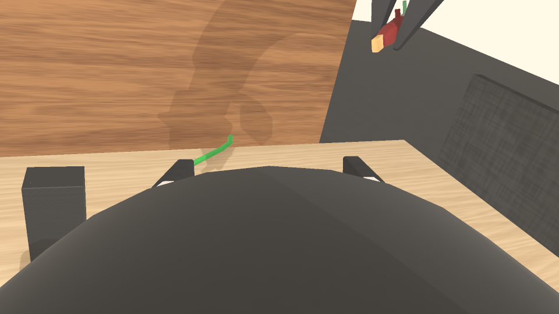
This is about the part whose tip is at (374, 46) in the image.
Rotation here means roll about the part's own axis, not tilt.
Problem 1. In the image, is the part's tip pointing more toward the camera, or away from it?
toward
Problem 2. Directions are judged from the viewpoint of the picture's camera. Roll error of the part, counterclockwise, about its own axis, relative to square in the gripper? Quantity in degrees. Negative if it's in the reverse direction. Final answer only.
19
